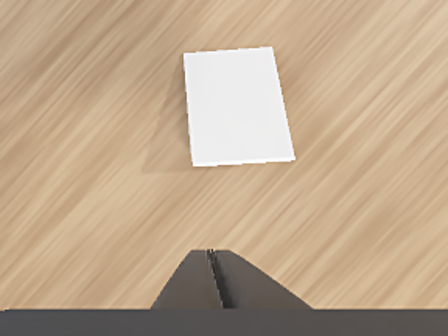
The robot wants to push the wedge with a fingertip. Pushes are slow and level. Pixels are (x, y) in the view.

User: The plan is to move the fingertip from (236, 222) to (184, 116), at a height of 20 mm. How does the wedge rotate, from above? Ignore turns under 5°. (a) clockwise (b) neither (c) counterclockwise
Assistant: a
